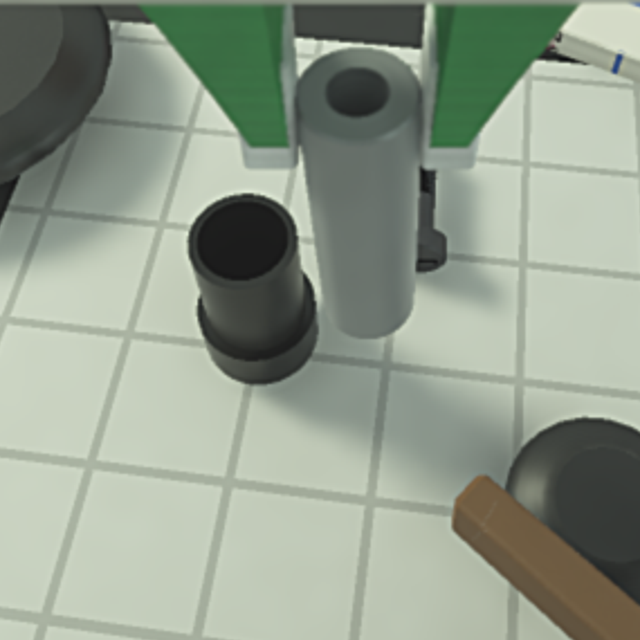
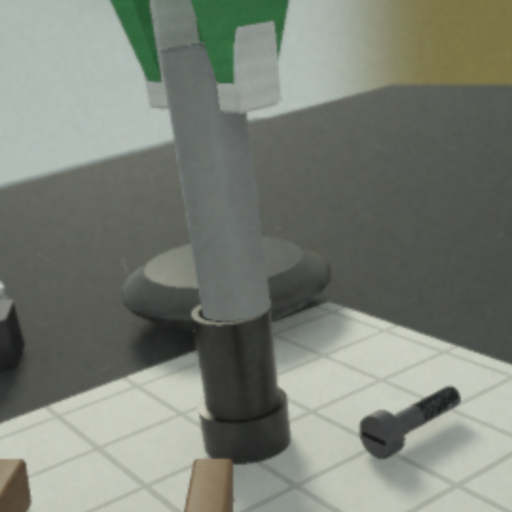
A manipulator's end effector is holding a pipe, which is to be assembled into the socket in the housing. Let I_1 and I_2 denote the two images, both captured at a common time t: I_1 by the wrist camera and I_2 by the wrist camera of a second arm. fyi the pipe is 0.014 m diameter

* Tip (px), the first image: [368, 296]
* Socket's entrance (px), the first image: [242, 239]
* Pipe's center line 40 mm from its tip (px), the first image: [360, 139]
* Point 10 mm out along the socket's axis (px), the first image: [235, 208]
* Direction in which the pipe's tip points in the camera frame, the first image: [0.03, 0.58, 0.81]
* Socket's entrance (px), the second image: [230, 309]
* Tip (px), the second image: [236, 308]
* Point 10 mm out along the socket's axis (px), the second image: [225, 269]
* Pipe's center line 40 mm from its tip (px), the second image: [206, 98]
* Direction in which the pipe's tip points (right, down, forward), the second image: [0.12, 0.87, 0.48]
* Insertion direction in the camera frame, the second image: [0.10, 0.86, 0.50]
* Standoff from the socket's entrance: 9.9 mm
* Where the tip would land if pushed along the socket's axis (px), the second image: [242, 352]
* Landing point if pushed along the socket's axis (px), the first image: [368, 324]
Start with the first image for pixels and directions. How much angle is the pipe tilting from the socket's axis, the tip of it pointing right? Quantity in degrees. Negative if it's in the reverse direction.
2
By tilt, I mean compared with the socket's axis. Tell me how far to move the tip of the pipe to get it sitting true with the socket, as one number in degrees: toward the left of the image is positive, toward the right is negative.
2°
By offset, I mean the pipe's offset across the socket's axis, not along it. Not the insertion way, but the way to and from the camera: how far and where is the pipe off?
18.6 mm too close to the camera
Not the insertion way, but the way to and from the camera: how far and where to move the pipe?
18.6 mm farther from the camera
